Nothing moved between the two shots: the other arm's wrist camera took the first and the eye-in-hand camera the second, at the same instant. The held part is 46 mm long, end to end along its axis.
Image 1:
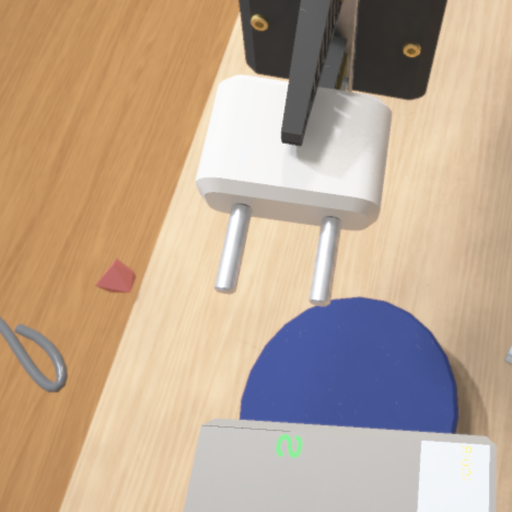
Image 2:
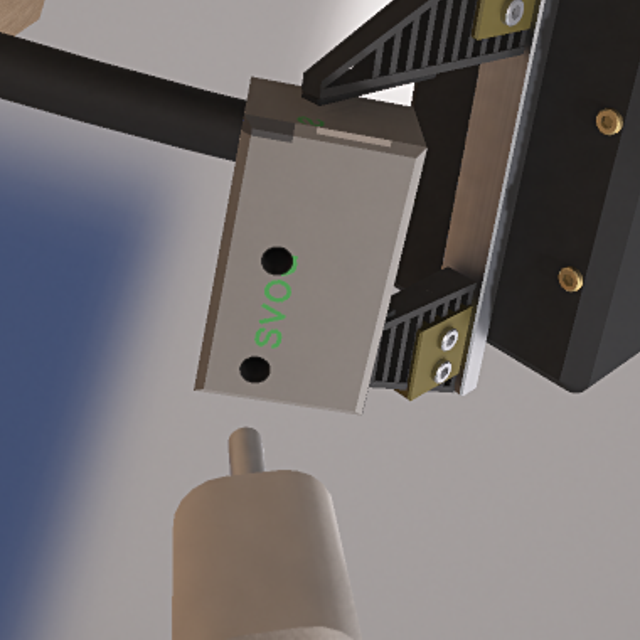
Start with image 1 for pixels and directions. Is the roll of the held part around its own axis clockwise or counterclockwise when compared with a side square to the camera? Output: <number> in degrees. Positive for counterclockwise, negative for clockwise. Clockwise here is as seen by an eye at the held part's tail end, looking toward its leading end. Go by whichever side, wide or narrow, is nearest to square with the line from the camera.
-5
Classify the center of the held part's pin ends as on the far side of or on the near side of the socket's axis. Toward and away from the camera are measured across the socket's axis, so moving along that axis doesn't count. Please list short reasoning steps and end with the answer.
Image 1: leading end at [272, 298], socket at [320, 439]
Image 2: leading end at [248, 500], socket at [265, 316]
Let g be the gap along the axis, d the offset away from image 1's camera, and s the offset to the right in image 1
s ≈ -13.2 mm
In image 1 it looks 25.5 mm out along the axis: 0.99 g - 0.13 d - 0.01 s = 25.5
In image 2 it looks -0.6 mm across the axis (right is positive): -0.99 d - 0.14 s = -0.6
Solving: g = 25.9 mm, d = 2.5 mm
So: far side
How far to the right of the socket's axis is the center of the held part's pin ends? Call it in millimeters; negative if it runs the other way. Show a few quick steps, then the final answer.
Leading end at [272, 298], socket at [320, 439]
Gap along the axis ≈ 25.9 mm
Pushed straight in, it lands at [248, 434]
Its miss has a component of 72.7 px left
Scale that way ≈ 5.52 px/mm
Offset = 72.7 / 5.52 = 13.2 mm
So: -13.2
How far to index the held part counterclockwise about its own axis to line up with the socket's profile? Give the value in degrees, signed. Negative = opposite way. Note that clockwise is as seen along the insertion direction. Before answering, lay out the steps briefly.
Across its leading end, its midline runs from [214, 290] to [329, 305]
Matched to the socket, that would run from [217, 293] to [328, 303]
So it's rolled about 12° counterclockwise
So: -12
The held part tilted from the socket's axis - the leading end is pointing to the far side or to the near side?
far side
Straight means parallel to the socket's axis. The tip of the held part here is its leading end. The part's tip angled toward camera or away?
away
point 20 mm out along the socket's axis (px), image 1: [334, 331]
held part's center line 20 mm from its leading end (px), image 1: [288, 205]
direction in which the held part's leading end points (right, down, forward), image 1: [-0.10, 0.92, -0.38]
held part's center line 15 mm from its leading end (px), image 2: [255, 580]
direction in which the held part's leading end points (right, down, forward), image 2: [-0.17, -0.31, 0.94]
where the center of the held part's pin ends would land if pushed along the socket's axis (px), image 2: [256, 391]
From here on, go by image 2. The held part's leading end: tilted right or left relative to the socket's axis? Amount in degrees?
6° left
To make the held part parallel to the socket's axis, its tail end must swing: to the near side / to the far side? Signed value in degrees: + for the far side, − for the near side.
1
